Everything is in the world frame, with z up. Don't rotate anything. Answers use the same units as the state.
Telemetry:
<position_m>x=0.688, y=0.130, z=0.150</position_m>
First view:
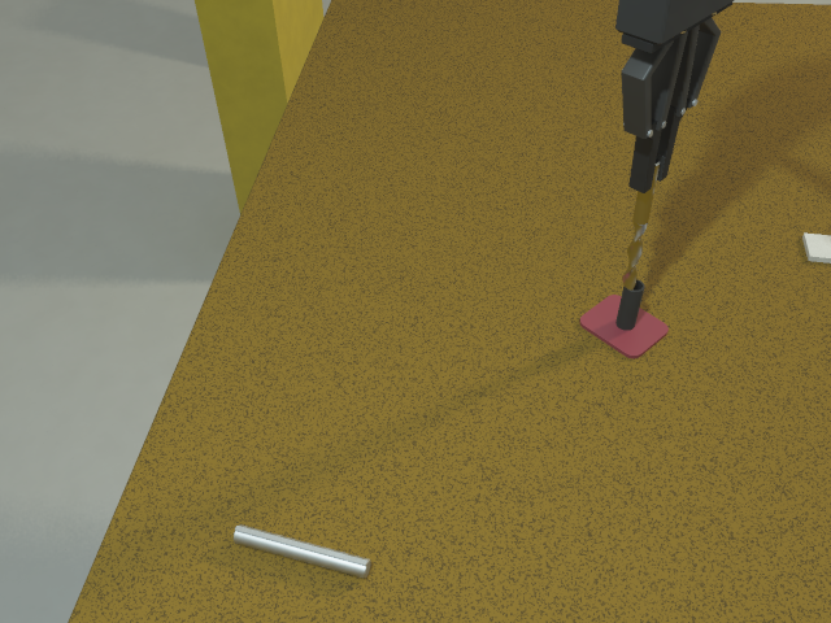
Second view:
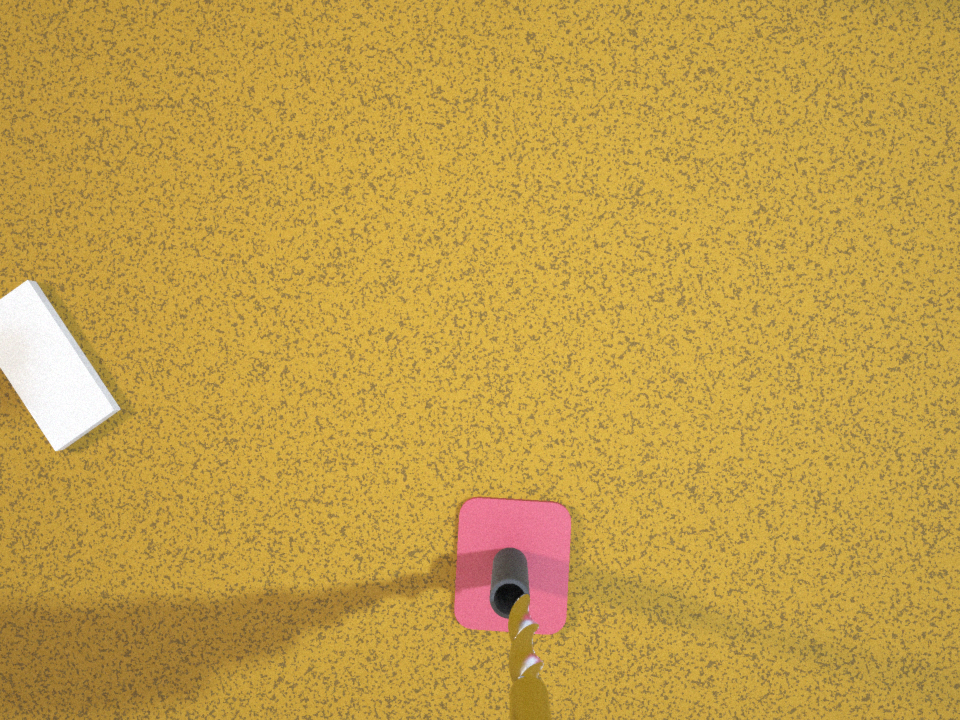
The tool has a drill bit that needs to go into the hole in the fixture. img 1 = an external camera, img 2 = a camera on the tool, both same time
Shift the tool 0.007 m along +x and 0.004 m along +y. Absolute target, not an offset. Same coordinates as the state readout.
x=0.695, y=0.134, z=0.150
